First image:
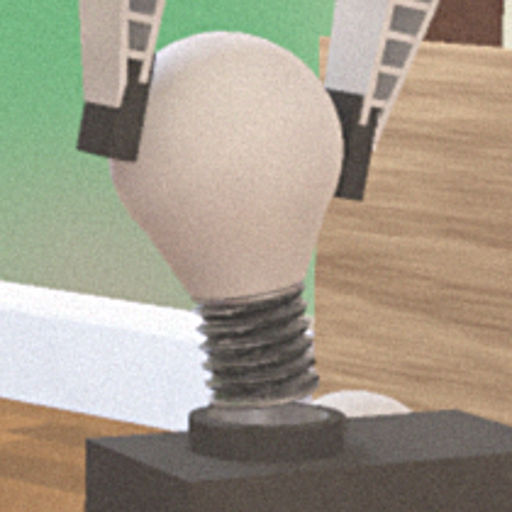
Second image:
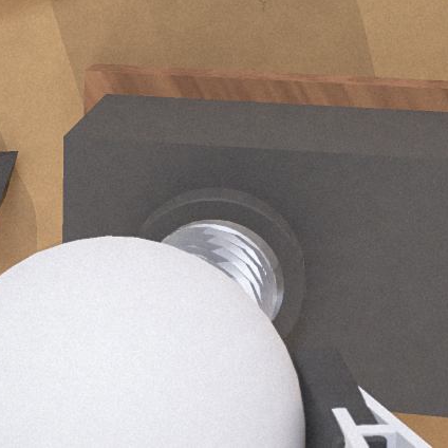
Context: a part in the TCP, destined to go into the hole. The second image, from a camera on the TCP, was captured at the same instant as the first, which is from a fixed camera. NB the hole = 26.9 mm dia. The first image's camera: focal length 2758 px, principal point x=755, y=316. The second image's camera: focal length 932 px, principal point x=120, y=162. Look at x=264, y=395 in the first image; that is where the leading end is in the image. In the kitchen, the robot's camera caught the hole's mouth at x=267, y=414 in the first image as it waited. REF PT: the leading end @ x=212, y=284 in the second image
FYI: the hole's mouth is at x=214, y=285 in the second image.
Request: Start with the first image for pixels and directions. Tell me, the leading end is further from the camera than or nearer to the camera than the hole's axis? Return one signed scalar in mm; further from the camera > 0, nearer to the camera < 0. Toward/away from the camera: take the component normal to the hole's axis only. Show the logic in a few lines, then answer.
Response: The first image: leading end at x=264, y=395, hole at x=267, y=414
The second image: leading end at x=212, y=284, hole at x=214, y=285
Let g be the gap along the axis, d the offset away from the first image's camera, and s the offset to the right in the first image
s ≈ -0.8 mm
In the first image it looks 4.1 mm out along the axis: 0.98 g + 0.18 d = 4.1
In the second image it looks 0.0 mm out along the axis: 0.37 g - 0.86 d + 0.34 s = 0.0
Solving: g = 3.9 mm, d = 1.4 mm
=> 1.4

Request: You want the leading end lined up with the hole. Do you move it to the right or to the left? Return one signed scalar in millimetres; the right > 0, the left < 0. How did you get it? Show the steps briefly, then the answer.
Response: Leading end at x=264, y=395, hole at x=267, y=414
Gap along the axis ≈ 3.9 mm
Pushed straight in, it lands at x=264, y=413
Its miss has a component of 3.6 px to the left
Scale that way ≈ 4.52 px/mm
Offset = 3.6 / 4.52 = 0.8 mm
=> 0.8

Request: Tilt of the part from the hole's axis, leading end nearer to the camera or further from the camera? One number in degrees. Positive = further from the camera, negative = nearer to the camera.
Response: 4
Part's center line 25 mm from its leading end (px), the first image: x=247, y=288
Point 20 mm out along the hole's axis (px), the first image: x=269, y=326
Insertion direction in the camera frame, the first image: [-0.04, 0.99, 0.14]
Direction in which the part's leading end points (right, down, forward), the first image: [0.11, 0.97, 0.23]
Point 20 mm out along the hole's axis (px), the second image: x=207, y=326
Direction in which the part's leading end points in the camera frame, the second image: [0.33, -0.21, 0.92]
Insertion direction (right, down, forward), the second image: [0.15, -0.24, 0.96]
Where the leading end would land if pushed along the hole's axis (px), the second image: x=214, y=277

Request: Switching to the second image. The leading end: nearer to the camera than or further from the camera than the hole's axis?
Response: Nearer

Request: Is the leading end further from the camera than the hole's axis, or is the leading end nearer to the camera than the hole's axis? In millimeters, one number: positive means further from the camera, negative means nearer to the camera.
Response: -1.5
